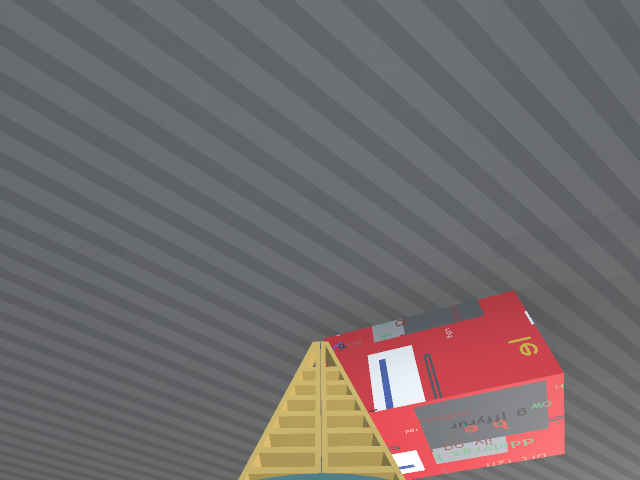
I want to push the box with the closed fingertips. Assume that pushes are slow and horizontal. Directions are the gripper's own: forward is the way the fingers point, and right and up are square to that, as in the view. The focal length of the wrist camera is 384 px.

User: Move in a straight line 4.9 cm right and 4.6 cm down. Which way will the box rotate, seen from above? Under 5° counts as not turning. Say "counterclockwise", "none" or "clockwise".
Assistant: none

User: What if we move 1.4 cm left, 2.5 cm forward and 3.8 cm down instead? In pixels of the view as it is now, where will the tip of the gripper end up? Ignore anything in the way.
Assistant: [291, 358]

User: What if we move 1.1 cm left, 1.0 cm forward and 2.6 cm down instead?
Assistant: [294, 370]

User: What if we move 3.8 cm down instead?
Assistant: [320, 407]

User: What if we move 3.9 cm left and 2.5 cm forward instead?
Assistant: [227, 301]

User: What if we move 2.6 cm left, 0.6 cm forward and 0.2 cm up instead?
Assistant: [251, 332]

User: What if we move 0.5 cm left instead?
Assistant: [306, 349]
